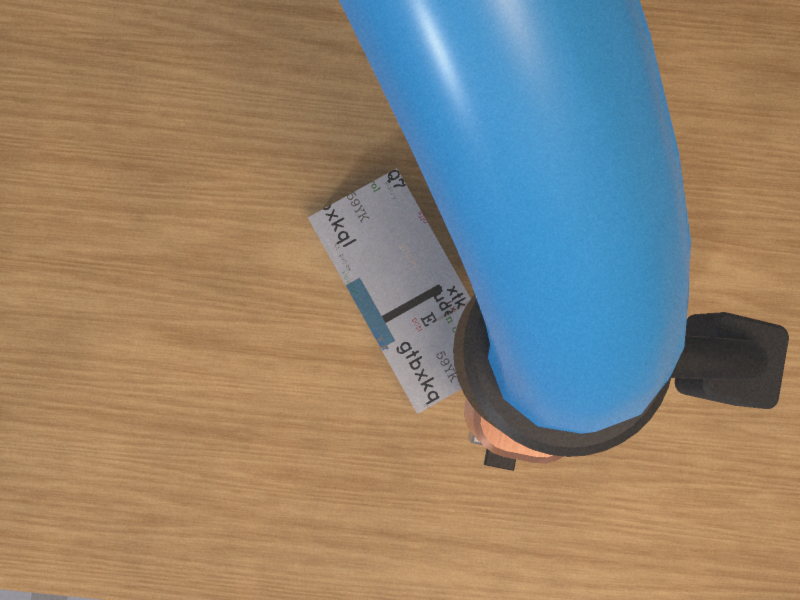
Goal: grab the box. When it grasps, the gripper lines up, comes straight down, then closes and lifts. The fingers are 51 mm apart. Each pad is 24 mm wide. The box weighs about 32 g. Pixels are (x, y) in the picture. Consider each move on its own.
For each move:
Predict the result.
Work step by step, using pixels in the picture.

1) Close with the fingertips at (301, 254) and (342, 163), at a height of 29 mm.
Way in: clear.
Between the pads: nothing. They close 8 mm short of it.
Answer: The fingers miss it, and close on air.

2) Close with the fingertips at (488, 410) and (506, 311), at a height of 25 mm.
Way in: clear.
Between the pads: nothing. They close 4 mm short of it.
Answer: The fingers miss it, and close on air.
